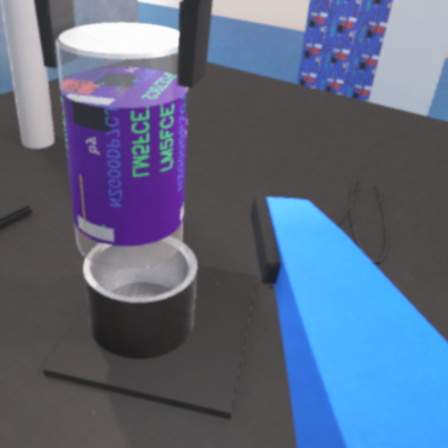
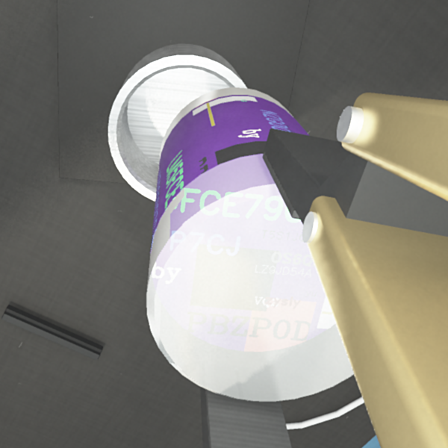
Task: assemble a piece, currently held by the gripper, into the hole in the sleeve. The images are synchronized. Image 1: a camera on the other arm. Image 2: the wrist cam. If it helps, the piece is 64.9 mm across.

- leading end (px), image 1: (129, 239)
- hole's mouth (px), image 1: (140, 263)
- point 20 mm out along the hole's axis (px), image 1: (140, 240)
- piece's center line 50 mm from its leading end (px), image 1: (127, 166)
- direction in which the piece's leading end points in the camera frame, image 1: [-0.03, 0.84, 0.54]
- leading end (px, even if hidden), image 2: (230, 160)
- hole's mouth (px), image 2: (184, 136)
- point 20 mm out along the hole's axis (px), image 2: (184, 147)
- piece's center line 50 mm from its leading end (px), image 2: (243, 201)
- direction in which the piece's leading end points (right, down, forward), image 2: [0.00, -0.48, 0.88]
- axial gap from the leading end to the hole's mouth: 35.0 mm
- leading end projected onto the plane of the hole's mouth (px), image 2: (224, 139)
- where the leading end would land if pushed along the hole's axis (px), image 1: (131, 282)
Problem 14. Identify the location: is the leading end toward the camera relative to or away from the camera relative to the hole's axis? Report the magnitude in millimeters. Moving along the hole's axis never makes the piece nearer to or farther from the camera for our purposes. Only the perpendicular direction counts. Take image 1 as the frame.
toward, 19.8 mm
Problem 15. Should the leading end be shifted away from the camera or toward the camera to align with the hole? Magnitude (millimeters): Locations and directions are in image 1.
away, 19.8 mm
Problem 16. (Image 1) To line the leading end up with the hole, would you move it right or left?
right
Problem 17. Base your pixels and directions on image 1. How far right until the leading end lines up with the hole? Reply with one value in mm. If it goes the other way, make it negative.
6.7
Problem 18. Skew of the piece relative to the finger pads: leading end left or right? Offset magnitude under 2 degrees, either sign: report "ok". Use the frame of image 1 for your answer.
ok
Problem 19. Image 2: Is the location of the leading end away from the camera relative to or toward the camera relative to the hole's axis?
away
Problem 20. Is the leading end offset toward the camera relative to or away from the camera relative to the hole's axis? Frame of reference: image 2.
away
